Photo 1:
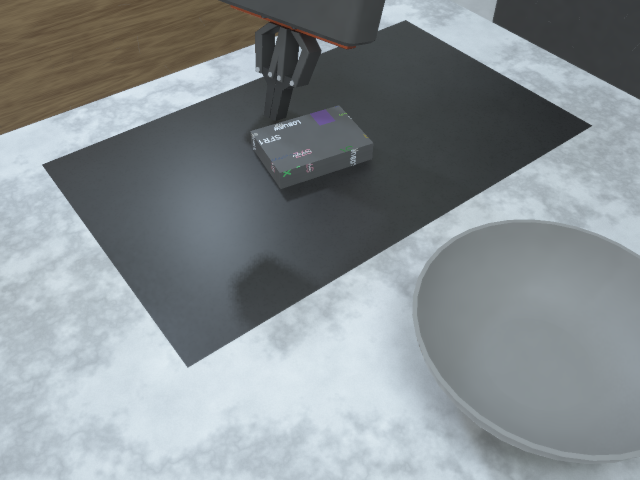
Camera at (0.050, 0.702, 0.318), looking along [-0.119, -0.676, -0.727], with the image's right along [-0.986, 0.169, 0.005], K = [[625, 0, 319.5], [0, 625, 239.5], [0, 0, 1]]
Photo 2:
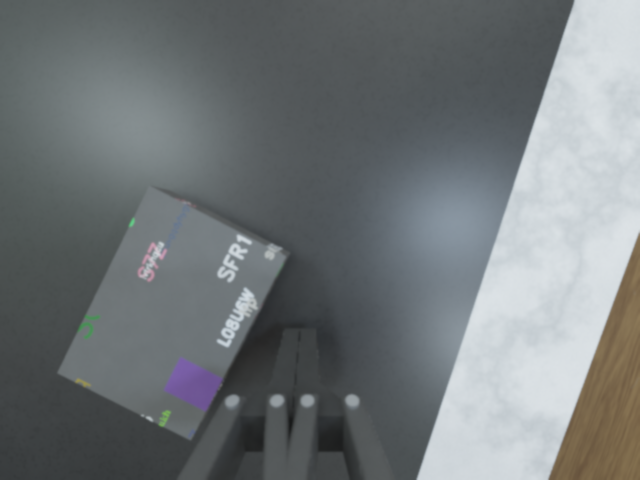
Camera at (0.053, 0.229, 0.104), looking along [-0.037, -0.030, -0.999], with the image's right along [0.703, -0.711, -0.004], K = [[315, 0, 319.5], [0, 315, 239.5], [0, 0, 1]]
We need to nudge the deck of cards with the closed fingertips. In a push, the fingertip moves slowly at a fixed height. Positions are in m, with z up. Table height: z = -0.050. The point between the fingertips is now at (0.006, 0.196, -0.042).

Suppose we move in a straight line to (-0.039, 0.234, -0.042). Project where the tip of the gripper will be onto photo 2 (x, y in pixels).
(178, 354)

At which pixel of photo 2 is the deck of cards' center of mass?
(180, 309)

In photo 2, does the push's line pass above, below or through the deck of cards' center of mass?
Below it

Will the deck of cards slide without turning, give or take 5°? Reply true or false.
false

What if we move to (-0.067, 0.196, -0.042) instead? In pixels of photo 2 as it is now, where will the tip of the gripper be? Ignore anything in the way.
(194, 449)

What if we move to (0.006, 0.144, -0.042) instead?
(378, 419)

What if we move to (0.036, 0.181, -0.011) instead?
(381, 347)
